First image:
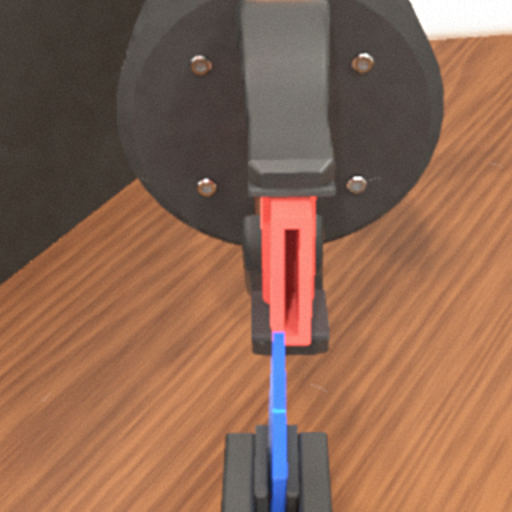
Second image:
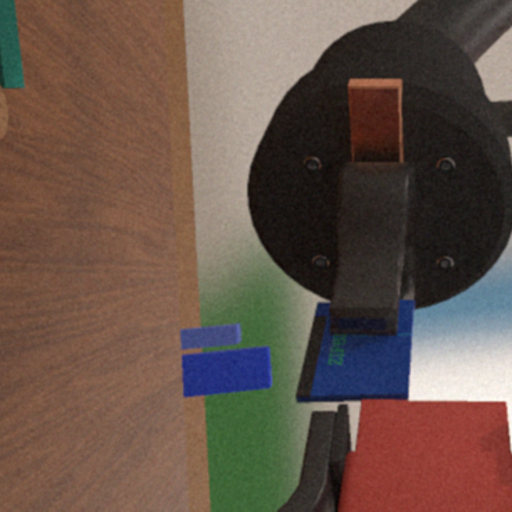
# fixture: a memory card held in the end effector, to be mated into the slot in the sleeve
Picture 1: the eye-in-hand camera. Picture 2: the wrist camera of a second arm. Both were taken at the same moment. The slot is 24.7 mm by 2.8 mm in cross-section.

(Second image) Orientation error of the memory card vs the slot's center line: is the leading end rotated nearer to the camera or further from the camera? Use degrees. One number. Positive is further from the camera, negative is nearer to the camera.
-1

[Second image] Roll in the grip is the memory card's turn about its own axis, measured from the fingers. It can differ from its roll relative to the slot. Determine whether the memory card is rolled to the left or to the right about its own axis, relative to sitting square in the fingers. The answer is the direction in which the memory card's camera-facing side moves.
left

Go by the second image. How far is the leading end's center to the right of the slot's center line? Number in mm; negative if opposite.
-17.1

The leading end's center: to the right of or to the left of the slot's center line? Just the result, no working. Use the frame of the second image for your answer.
left

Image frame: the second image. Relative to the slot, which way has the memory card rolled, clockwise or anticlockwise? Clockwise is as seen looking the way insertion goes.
clockwise

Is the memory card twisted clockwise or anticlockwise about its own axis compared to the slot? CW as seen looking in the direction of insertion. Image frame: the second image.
clockwise

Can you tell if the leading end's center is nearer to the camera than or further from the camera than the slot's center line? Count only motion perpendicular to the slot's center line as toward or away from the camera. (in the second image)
further

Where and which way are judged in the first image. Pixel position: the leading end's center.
x=275, y=380

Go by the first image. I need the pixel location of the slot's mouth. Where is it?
x=291, y=284

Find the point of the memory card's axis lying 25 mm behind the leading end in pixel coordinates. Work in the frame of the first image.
x=276, y=493

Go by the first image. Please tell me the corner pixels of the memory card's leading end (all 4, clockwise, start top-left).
x=272, y=331, x=284, y=331, x=278, y=427, x=268, y=426

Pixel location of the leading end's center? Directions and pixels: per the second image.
x=351, y=398

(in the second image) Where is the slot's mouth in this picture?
x=433, y=413

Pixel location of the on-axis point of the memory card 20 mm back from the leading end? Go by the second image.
x=361, y=335

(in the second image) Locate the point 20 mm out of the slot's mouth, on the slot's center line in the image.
x=434, y=344

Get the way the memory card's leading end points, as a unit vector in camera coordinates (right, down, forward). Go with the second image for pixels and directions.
[-0.01, 0.49, -0.87]

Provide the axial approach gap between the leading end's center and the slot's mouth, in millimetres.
6.5 mm

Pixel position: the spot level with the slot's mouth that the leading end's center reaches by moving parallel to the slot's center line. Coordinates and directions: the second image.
x=348, y=423

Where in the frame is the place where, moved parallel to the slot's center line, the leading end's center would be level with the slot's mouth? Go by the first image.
x=275, y=356
